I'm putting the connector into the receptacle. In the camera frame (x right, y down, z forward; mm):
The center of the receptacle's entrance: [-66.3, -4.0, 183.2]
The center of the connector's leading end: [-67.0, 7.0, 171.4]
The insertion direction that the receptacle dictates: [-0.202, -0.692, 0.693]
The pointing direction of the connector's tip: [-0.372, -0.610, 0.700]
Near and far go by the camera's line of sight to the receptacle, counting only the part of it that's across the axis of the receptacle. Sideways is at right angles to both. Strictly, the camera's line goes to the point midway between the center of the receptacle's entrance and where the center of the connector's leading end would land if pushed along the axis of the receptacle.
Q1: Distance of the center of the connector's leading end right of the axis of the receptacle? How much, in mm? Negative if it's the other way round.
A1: -3.9

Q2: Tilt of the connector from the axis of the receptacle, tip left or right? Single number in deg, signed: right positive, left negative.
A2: -9

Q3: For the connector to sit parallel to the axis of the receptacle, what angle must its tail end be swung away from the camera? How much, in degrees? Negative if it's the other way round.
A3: 7
